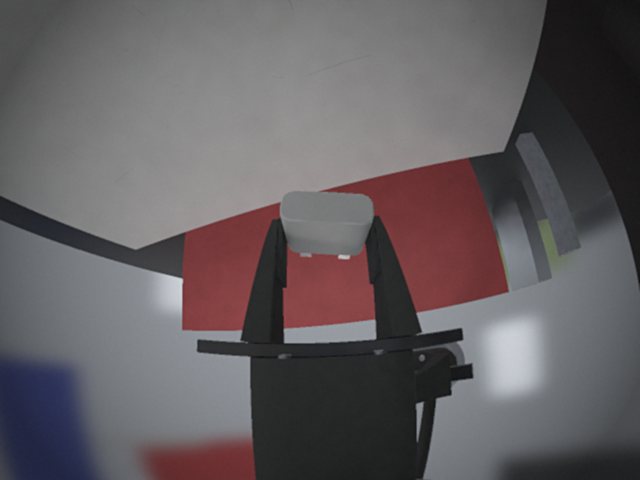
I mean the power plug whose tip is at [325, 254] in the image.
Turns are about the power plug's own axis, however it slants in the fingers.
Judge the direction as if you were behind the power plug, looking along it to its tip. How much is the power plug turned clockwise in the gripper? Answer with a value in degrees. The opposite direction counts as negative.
+6
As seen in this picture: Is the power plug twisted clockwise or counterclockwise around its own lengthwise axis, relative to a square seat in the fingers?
Clockwise
